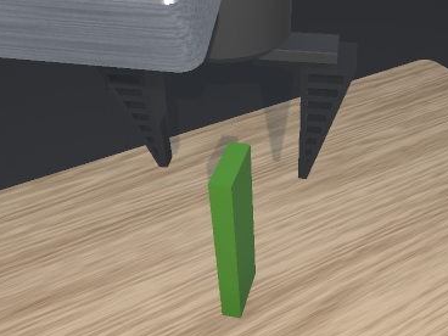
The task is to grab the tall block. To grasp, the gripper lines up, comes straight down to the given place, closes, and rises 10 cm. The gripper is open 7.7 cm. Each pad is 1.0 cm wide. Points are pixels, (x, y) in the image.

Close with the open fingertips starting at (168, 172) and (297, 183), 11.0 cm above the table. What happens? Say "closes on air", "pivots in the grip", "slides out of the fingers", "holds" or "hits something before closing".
holds
